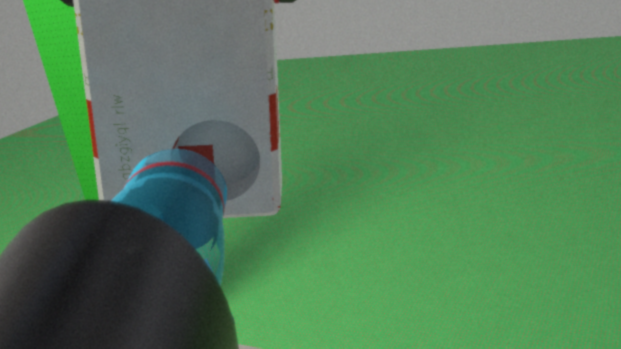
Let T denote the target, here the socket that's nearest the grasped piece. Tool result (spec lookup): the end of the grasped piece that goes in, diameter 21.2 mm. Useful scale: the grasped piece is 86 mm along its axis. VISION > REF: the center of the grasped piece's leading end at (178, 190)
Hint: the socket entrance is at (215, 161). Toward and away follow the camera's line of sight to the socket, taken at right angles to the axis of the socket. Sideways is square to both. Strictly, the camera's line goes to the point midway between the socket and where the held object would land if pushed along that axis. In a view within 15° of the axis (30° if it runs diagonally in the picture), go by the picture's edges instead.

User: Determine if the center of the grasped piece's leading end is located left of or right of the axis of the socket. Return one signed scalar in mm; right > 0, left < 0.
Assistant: -5.6
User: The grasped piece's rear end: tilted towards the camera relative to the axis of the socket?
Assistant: no
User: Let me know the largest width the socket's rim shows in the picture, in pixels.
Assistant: 90
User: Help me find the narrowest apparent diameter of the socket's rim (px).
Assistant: 81
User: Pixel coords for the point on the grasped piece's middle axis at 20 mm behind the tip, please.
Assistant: (158, 244)
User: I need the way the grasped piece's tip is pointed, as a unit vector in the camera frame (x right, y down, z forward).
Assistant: [-0.09, -0.35, 0.93]
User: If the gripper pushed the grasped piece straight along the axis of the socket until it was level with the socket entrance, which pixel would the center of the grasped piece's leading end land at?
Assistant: (191, 161)
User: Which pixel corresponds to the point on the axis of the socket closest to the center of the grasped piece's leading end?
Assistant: (206, 190)
